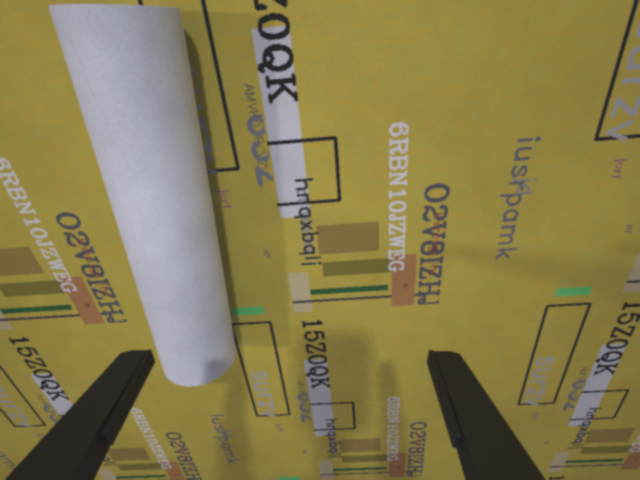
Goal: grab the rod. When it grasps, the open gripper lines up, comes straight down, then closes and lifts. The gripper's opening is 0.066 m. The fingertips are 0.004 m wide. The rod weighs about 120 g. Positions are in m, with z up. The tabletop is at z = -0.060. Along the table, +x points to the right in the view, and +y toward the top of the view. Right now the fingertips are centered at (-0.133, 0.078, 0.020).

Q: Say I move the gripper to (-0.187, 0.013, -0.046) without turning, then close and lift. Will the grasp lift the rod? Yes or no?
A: Yes

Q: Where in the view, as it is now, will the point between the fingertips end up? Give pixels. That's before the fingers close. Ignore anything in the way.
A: (195, 344)
